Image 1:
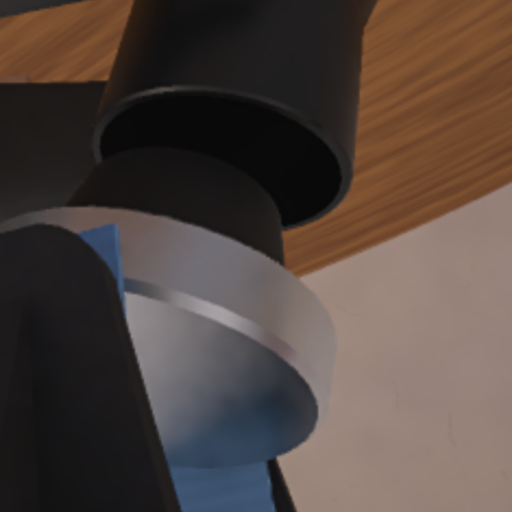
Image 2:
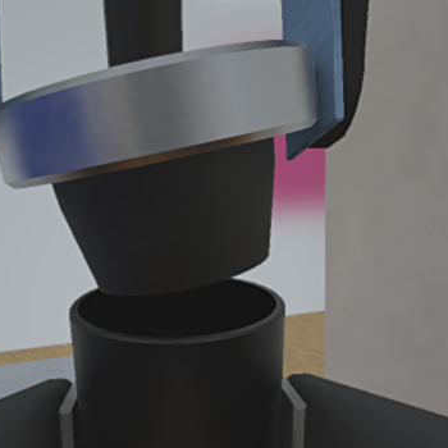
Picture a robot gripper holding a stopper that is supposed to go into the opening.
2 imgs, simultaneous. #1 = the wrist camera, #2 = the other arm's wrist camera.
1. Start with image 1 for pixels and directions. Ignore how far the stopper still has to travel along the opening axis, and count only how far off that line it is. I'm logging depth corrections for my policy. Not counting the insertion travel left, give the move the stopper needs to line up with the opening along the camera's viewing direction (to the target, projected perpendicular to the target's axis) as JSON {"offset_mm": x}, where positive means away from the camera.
{"offset_mm": -2.4}

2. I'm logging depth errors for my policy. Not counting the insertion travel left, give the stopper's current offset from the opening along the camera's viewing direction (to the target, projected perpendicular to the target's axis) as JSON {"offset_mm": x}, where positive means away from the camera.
{"offset_mm": 2.4}

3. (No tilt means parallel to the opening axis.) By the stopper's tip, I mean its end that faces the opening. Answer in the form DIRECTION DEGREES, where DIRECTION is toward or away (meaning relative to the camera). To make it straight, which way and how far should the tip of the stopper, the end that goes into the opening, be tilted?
toward 9

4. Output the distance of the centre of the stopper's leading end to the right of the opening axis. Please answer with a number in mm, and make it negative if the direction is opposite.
-3.7

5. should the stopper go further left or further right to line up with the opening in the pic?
further right

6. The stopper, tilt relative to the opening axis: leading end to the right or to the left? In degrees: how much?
Right, 2°

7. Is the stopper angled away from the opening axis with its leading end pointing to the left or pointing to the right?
Right
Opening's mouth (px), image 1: [218, 170]
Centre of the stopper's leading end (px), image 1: [180, 217]
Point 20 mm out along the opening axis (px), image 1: [189, 303]
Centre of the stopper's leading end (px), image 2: [182, 266]
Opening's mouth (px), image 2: [176, 301]
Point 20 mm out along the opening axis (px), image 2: [173, 179]
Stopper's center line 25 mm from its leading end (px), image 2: [149, 98]
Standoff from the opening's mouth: 7.0 mm
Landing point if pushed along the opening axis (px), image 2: [183, 308]
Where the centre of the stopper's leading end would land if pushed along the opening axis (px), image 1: [190, 174]
